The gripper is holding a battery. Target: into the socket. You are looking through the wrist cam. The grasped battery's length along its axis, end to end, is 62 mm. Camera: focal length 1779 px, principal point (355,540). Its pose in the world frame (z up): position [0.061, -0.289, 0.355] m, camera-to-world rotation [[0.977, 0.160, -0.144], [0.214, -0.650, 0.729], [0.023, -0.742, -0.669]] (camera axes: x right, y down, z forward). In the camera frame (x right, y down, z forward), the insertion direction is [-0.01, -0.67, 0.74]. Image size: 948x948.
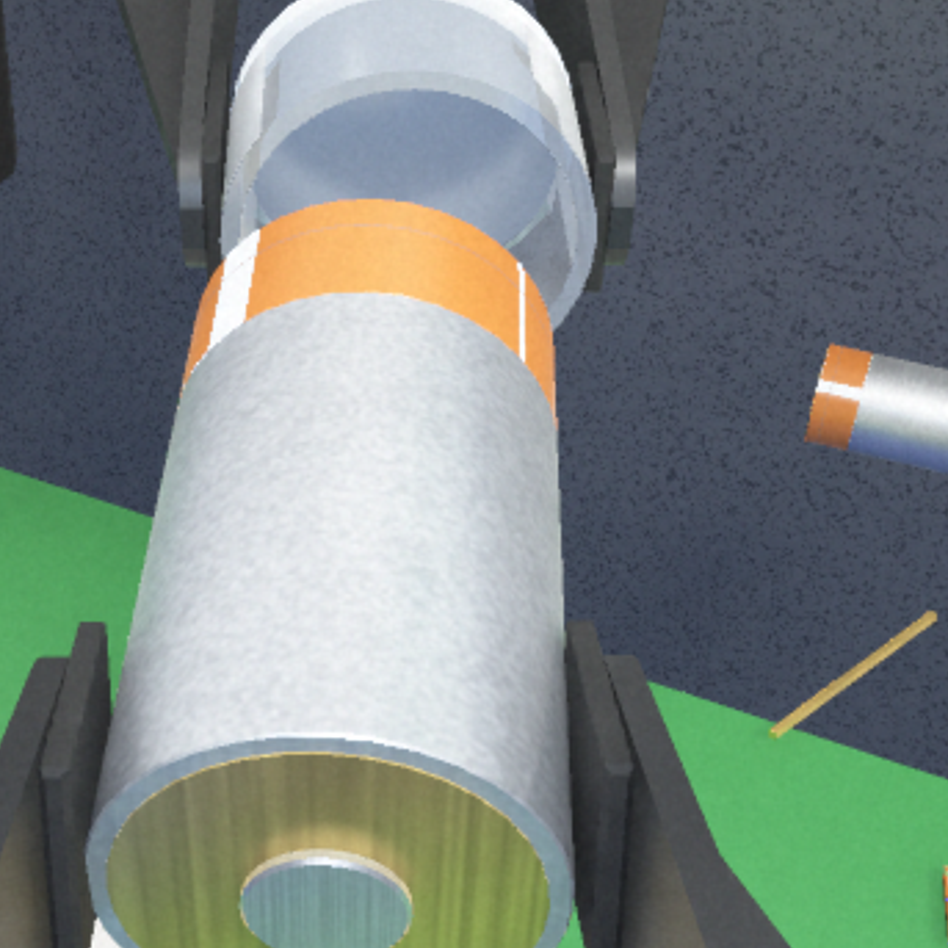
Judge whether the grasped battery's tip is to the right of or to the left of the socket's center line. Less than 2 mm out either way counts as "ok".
Left
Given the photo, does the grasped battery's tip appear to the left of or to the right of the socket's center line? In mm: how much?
4 mm left
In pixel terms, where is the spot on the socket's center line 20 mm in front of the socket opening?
(415,361)
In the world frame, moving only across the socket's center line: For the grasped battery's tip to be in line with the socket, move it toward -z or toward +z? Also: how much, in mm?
1 mm -z
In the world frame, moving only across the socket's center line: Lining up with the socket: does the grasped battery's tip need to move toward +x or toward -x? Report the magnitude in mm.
4 mm +x
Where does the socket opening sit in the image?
(408,242)
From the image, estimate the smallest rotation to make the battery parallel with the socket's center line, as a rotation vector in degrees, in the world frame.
[-1, 0, 4]
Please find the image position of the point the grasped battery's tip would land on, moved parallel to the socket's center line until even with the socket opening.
(369,233)
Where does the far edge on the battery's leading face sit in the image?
(380,486)
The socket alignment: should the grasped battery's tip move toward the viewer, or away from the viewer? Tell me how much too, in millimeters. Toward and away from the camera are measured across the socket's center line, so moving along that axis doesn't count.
1 mm away
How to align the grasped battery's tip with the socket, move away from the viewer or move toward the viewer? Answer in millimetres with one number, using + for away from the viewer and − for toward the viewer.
1
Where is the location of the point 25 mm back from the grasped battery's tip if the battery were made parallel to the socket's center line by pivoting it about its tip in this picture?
(378,533)
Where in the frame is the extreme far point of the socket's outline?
(413,377)
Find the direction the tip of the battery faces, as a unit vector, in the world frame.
[-0.16, 0.99, 0.01]
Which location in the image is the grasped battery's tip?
(373,351)
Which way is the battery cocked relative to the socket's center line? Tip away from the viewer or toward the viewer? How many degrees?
0.4 deg toward
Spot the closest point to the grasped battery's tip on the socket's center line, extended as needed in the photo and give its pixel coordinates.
(415,360)
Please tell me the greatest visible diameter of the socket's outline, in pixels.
337
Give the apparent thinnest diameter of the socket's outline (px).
286
